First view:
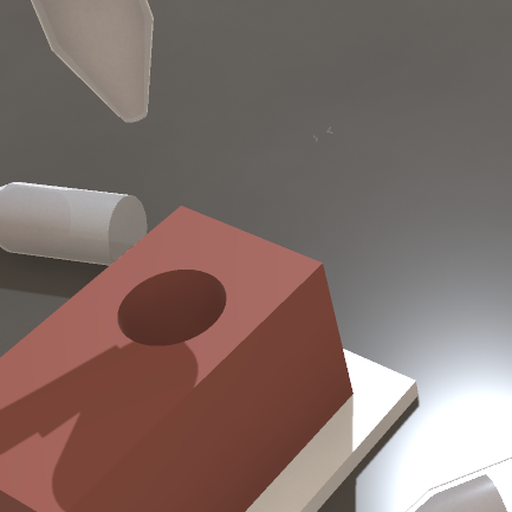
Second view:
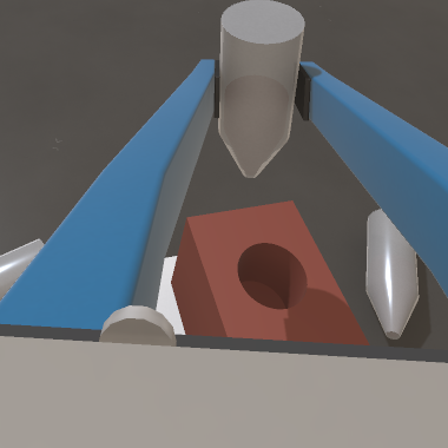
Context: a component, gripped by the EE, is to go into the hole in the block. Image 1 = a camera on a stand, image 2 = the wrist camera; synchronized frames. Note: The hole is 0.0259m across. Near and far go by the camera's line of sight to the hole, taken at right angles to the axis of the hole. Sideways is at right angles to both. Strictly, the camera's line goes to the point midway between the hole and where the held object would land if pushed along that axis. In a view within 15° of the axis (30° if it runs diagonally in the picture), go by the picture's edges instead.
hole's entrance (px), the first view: (172, 306)
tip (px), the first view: (135, 116)
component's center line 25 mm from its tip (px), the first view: (94, 10)
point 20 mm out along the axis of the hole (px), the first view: (148, 242)
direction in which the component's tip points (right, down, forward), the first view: [0.18, 0.77, 0.61]
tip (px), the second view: (250, 171)
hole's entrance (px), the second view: (272, 274)
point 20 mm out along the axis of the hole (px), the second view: (286, 242)
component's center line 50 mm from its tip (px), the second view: (260, 50)
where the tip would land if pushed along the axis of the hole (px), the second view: (227, 241)
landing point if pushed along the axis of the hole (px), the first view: (181, 250)
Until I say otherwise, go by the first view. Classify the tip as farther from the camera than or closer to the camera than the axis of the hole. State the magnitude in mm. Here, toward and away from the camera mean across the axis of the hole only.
farther, 18.9 mm
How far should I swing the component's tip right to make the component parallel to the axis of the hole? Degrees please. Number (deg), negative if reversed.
-2
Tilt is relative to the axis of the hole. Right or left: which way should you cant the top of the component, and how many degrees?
Right, 2 degrees
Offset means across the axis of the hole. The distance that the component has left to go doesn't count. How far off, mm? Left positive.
-6.5 mm
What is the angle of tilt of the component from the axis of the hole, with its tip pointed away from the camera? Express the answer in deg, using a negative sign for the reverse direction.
-9
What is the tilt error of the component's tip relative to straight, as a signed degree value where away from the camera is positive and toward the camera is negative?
-9°
